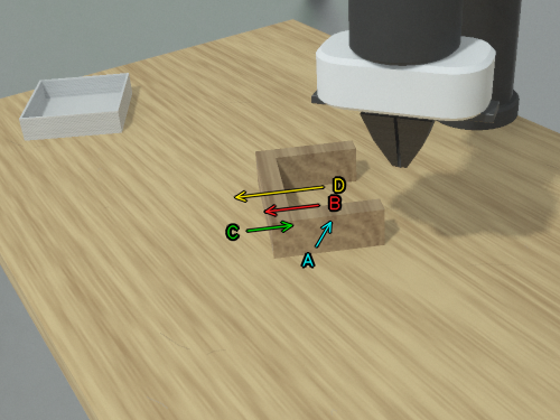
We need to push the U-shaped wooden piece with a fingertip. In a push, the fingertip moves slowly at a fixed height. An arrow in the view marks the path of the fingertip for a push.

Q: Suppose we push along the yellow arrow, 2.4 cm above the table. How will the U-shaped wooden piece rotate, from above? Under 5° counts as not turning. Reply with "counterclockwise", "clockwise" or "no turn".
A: no turn
